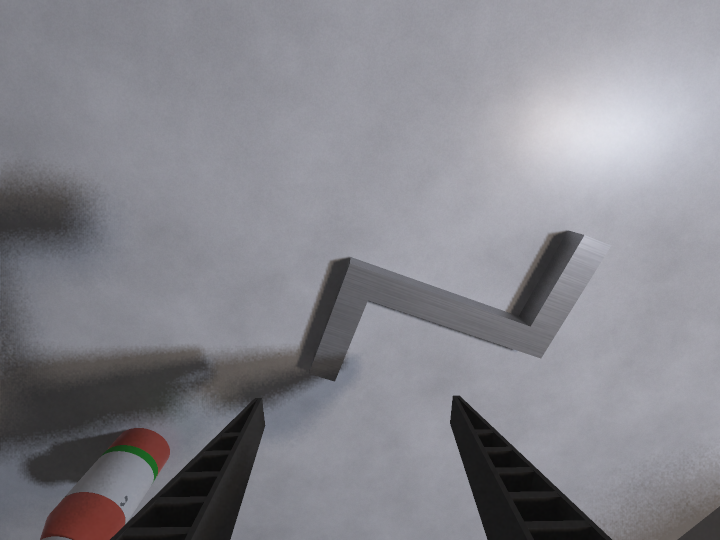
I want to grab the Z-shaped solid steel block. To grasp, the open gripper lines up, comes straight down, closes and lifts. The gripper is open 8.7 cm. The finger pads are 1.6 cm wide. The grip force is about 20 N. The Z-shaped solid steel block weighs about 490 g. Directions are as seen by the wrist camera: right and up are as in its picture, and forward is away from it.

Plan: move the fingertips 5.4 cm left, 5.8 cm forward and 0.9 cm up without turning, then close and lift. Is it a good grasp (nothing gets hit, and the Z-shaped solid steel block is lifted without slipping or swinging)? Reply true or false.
false
